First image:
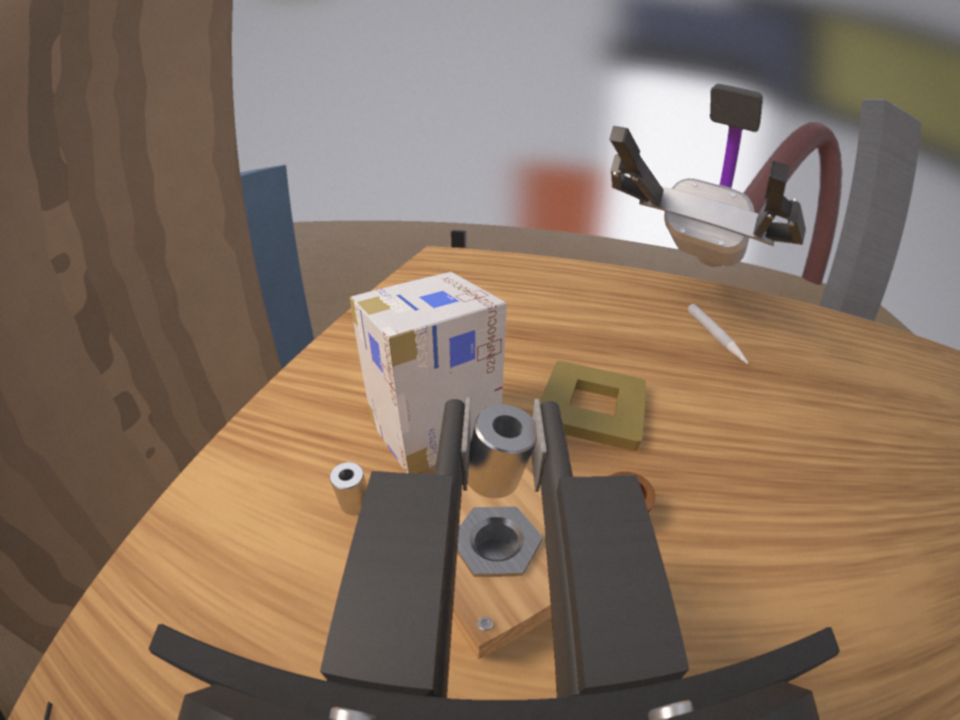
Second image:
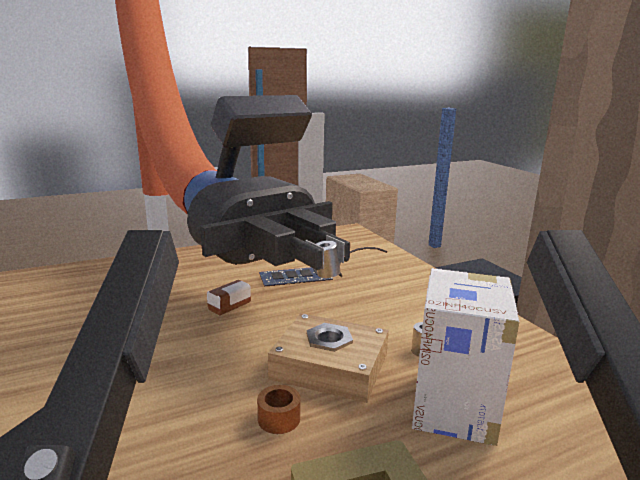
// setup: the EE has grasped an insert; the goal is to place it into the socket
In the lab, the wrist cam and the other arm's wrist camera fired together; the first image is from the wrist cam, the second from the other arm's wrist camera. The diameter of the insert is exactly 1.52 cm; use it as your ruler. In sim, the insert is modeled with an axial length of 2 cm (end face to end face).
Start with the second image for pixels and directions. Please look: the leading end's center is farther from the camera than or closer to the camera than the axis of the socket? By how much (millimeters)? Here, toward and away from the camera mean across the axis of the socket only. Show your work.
The second image: leading end at x=329, y=272, socket at x=329, y=334
The first image: leading end at x=492, y=474, socket at x=496, y=538
Let g be the gap along the axis, d the offset away from the second image's camera, and s the offset to the right in the second image
s ≈ -1.2 mm
In the second image it looks 39.5 mm out along the axis: 0.86 g + 0.51 d = 39.5
In the first image it looks 17.1 mm out along the axis: 0.52 g - 0.69 d + 0.5 s = 17.1
Solving: g = 42.3 mm, d = 6.2 mm
Answer: 6.2 mm farther
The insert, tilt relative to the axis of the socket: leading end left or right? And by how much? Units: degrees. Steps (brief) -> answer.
Leading end at x=329, y=272
10 mm back along its center line: x=327, y=259
If it were straight, that would be at x=329, y=258
The difference has a component of 2.7 px left
At about 1.55 px/mm, that's 2.7 / 1.55 = 1.7 mm
Its tail end leans asin(1.7 / 10) = 10° that way, so its leading end points right
Answer: 10° right
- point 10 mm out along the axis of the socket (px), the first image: x=498, y=523
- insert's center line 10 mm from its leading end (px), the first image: x=499, y=452
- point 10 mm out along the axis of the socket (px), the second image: x=329, y=321
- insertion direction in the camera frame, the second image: [-0.02, 0.94, 0.34]
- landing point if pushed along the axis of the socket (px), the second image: x=327, y=330
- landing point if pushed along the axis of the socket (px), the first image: x=488, y=551
